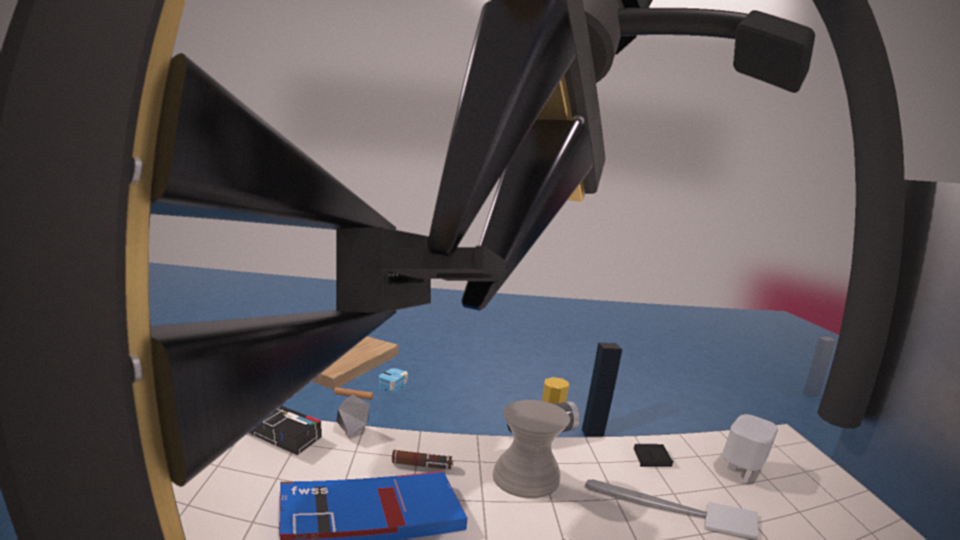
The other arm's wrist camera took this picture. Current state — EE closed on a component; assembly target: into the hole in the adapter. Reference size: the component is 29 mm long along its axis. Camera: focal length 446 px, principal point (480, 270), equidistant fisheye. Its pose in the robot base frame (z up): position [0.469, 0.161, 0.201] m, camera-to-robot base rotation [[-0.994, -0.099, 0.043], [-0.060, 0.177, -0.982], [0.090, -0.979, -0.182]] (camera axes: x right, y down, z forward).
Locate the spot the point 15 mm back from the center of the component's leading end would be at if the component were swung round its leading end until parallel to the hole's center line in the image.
(448, 264)
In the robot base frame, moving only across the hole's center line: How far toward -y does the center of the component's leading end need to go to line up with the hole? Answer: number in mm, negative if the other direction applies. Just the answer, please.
10.1
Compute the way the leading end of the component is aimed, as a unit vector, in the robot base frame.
[0.97, -0.18, -0.13]
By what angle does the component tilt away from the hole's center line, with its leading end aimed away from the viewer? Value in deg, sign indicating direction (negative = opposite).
-1
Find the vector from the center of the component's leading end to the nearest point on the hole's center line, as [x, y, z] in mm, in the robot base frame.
[-2.7, -10.1, -4.5]
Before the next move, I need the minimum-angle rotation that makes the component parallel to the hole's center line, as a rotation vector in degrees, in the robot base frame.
[0, 0, -1]
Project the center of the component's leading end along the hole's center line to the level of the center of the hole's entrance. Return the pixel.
(392, 265)
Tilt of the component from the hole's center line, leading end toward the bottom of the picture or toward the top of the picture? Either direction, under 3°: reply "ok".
ok
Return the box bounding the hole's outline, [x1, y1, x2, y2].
[388, 264, 423, 284]
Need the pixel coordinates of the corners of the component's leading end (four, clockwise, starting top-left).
(380, 248), (418, 261), (417, 278), (379, 268)
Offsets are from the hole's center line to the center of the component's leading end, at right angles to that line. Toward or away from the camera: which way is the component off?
Toward the camera
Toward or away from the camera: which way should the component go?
Away from the camera
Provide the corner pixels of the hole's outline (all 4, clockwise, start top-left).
(388, 264), (423, 265), (423, 282), (388, 284)
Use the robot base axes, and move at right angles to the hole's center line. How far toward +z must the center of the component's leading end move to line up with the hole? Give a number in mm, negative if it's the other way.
-4.5
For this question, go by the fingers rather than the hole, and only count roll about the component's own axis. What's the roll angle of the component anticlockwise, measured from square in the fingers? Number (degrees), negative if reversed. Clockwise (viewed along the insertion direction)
28
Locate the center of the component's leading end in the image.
(400, 265)
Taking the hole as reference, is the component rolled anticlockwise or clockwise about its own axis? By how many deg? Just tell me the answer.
7° clockwise
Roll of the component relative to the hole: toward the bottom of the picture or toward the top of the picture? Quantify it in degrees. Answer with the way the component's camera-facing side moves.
7° up
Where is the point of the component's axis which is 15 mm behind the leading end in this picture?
(448, 264)
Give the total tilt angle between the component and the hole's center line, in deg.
1
